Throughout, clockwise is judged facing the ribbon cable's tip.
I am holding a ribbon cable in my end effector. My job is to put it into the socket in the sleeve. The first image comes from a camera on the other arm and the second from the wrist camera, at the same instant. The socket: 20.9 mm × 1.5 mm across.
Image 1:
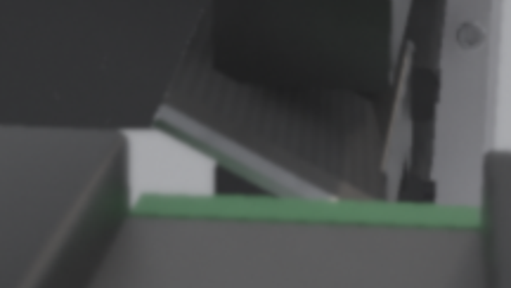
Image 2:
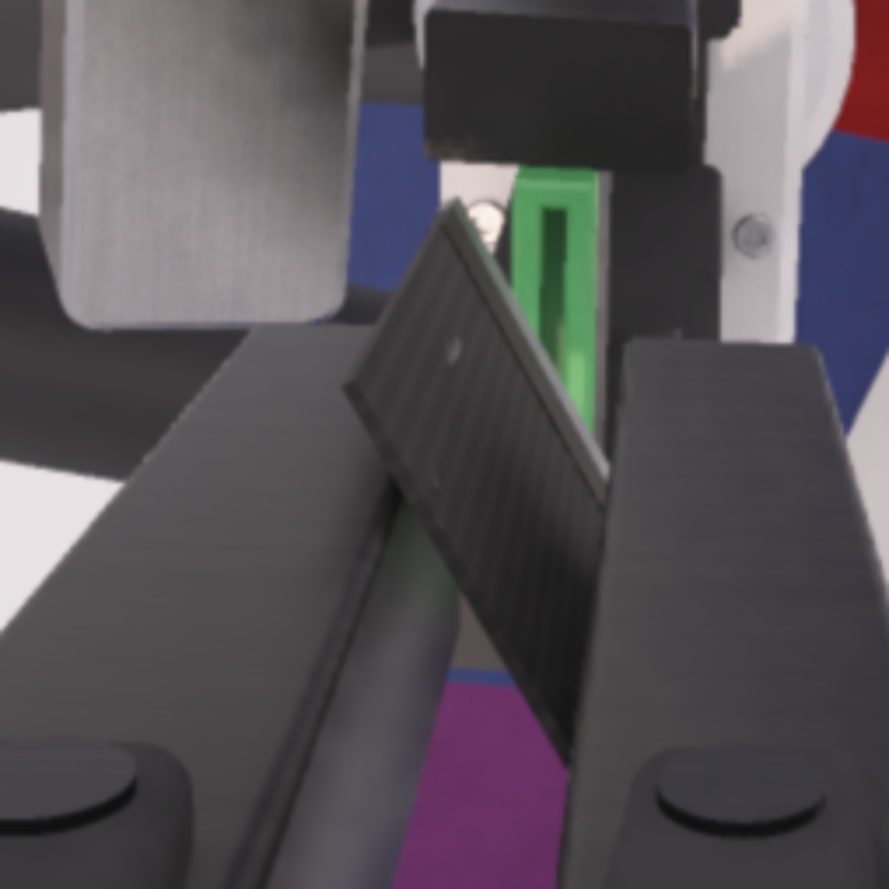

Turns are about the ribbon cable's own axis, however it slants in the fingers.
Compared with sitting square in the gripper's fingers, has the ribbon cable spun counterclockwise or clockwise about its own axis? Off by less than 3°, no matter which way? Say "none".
clockwise
